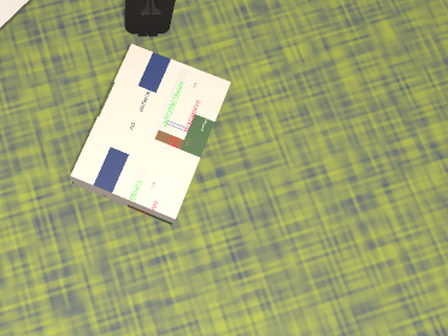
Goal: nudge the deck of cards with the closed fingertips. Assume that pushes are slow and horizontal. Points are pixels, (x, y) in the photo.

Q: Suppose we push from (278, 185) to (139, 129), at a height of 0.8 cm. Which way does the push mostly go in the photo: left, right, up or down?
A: left

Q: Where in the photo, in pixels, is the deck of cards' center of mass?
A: (151, 133)

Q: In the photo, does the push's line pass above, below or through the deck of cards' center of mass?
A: Through it

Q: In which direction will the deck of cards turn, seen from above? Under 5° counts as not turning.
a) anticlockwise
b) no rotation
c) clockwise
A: b
